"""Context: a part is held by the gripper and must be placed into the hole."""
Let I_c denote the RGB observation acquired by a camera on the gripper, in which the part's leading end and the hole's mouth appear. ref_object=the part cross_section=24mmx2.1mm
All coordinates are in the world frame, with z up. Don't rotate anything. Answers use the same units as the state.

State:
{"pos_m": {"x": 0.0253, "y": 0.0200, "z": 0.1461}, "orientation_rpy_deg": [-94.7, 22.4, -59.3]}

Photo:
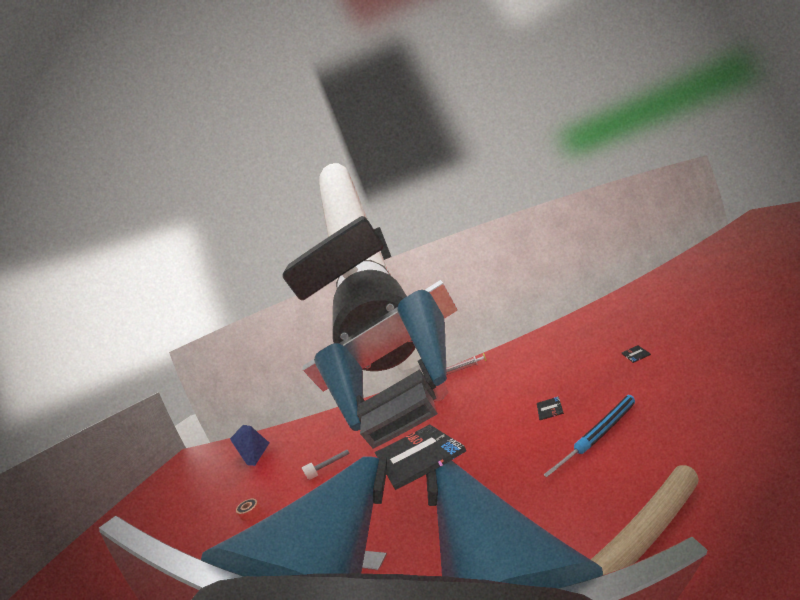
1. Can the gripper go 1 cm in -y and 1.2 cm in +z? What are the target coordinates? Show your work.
Now at {"x": 0.0253, "y": 0.0200, "z": 0.1461}
Move by {"x": 0.0000, "y": -0.0100, "z": 0.0120}
x: 0.0253 + 0.0000 = 0.0253
y: 0.0200 - 0.0100 = 0.0100
z: 0.1461 + 0.0120 = 0.1581
Answer: {"x": 0.0253, "y": 0.0100, "z": 0.1581}
